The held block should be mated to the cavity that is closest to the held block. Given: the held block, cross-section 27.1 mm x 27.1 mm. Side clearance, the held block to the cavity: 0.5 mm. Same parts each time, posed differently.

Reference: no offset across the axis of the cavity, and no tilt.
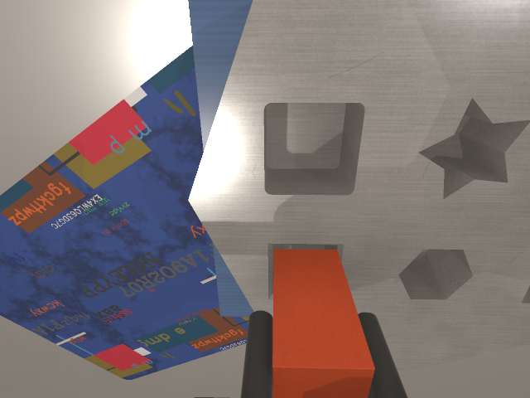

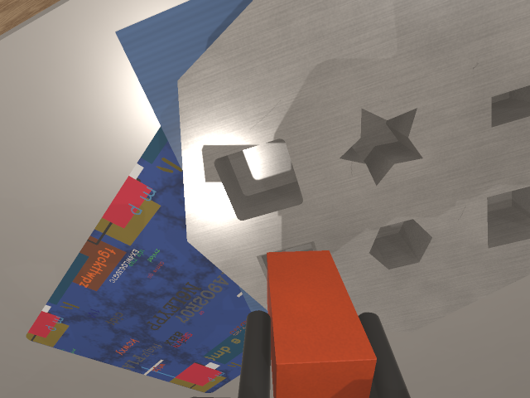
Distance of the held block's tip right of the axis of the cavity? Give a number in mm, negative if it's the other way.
1.7
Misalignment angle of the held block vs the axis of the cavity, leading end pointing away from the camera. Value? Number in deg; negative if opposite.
3
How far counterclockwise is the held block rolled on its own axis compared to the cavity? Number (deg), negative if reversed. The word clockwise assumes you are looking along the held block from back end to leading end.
-18
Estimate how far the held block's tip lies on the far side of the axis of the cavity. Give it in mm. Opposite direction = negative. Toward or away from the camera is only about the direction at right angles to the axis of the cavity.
-18.1
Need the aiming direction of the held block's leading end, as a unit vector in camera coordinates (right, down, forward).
[-0.05, -0.38, 0.92]
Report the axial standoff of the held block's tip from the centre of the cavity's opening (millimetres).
25.2 mm

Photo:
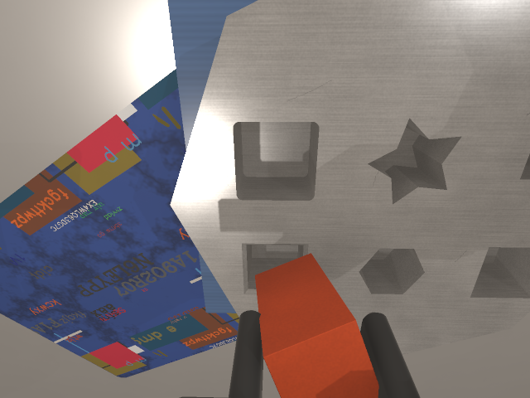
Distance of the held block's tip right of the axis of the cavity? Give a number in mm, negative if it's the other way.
8.5
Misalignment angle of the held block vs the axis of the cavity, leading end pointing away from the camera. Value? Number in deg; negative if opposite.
15
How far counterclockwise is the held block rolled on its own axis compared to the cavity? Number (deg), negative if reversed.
20
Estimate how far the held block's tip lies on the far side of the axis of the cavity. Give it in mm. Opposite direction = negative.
-0.2
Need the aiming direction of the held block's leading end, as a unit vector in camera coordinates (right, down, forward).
[-0.09, -0.16, 0.98]
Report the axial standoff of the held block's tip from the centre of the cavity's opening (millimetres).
14.3 mm

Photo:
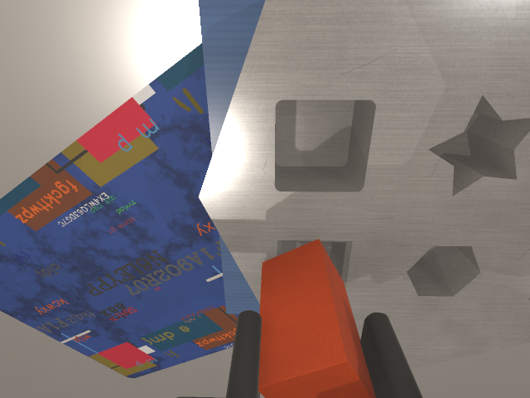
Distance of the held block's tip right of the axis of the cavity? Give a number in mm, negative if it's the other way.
-4.1
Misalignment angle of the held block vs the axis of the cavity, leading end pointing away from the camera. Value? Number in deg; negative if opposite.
-2
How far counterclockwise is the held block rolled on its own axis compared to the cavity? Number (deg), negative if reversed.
29
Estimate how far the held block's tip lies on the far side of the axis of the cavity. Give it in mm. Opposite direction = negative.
-1.0
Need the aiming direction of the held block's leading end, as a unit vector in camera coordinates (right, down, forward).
[0.02, -0.47, 0.88]
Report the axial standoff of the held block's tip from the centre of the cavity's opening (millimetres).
1.5 mm

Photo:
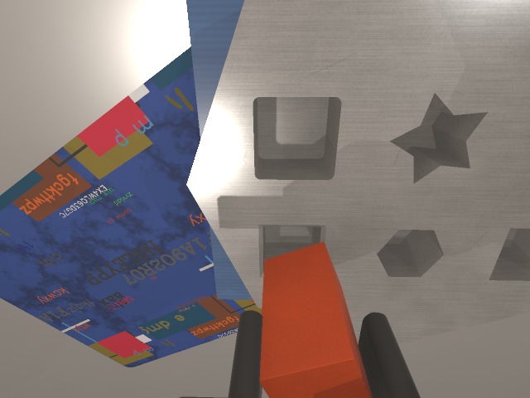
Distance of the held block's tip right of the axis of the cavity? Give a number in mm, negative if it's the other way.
4.9
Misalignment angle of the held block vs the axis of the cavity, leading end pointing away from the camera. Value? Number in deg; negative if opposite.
0
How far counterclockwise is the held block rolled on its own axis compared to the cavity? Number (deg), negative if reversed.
22
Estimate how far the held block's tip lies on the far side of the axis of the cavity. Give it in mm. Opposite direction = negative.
0.6
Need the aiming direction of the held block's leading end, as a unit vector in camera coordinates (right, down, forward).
[0.03, -0.43, 0.90]
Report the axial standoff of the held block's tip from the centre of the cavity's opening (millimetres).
15.5 mm

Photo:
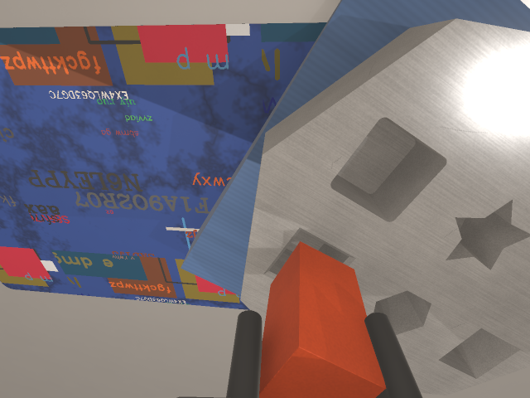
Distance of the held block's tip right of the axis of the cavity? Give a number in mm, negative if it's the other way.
0.4
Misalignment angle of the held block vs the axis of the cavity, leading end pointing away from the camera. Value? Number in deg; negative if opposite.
4
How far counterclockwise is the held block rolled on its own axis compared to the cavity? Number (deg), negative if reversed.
4
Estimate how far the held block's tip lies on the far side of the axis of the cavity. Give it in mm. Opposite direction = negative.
-2.3
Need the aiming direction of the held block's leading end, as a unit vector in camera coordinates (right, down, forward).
[0.11, -0.38, 0.92]
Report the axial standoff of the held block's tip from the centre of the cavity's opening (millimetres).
10.0 mm
